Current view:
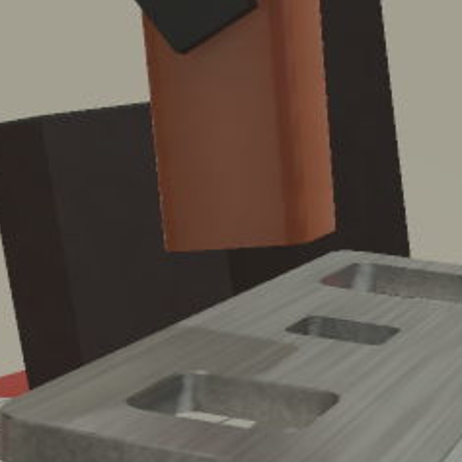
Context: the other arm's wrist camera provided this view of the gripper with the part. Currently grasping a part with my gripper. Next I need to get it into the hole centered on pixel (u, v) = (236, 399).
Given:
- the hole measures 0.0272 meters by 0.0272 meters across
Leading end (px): x=252, y=240
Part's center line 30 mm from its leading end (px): x=237, y=64
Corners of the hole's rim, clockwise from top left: x=118, y=404, x=186, y=368, x=345, y=394, x=293, y=435
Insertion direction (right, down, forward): [-0.08, 0.94, 0.32]
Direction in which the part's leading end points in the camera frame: [0.09, 0.96, 0.26]
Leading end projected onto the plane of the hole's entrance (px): x=244, y=337
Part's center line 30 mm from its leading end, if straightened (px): x=266, y=64
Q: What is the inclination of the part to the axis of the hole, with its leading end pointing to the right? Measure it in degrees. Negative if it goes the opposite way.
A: 10
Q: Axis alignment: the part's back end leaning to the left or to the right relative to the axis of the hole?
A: Left
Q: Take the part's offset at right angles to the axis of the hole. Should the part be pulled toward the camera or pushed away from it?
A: pulled
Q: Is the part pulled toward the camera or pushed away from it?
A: pushed
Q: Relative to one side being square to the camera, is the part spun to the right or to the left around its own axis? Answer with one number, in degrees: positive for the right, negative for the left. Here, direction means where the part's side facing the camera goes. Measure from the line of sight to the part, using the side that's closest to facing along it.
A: -17
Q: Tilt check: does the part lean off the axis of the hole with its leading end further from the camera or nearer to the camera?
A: Nearer
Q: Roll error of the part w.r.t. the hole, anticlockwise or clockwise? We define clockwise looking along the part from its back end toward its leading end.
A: Anticlockwise
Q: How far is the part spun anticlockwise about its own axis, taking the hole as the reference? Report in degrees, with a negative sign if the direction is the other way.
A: 3
